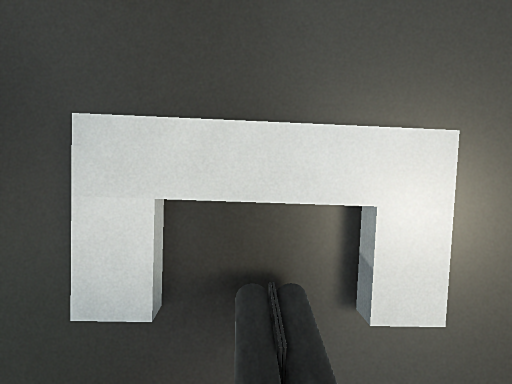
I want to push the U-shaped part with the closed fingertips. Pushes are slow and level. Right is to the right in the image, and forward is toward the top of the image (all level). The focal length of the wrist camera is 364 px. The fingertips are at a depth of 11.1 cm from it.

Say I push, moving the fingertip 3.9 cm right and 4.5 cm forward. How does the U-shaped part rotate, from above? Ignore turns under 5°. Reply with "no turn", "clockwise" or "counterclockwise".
counterclockwise
